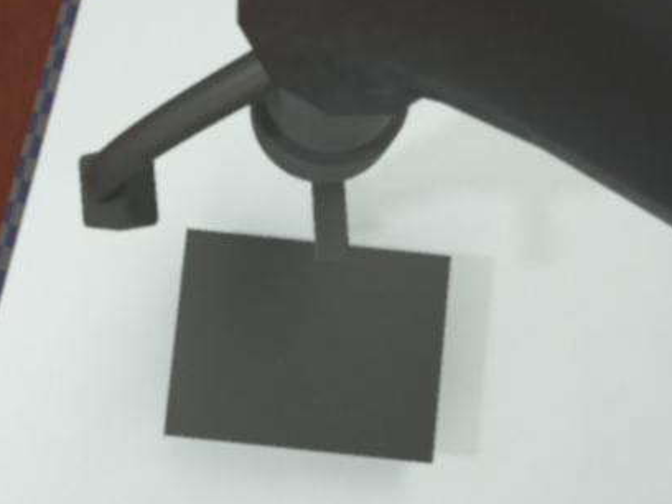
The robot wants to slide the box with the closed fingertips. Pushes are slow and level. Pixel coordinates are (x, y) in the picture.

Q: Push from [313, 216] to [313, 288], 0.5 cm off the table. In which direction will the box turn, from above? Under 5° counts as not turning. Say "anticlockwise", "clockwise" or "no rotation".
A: no rotation
